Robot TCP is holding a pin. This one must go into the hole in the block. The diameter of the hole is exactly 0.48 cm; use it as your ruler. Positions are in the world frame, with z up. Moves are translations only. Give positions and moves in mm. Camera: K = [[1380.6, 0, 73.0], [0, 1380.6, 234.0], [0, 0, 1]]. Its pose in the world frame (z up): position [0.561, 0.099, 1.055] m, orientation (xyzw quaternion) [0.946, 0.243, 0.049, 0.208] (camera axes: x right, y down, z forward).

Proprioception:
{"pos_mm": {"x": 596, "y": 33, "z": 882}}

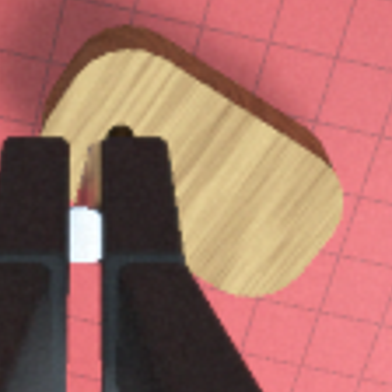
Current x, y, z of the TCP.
{"x": 596, "y": 33, "z": 882}
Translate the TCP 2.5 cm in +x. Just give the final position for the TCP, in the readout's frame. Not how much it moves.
{"x": 621, "y": 33, "z": 882}
